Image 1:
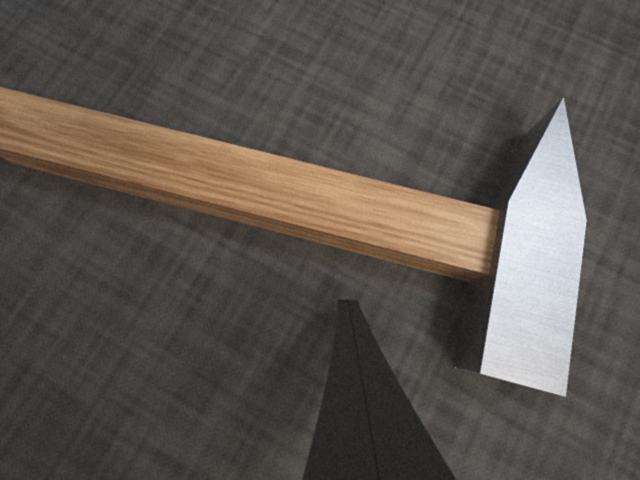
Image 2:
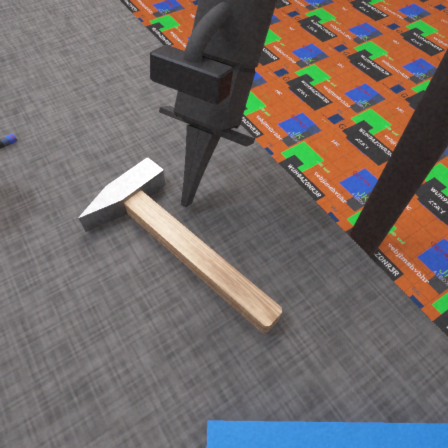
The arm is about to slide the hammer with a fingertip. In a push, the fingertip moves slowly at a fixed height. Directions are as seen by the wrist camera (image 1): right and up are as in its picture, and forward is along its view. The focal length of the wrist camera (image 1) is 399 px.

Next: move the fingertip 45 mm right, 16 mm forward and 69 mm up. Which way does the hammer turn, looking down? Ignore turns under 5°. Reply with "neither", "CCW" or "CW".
CW
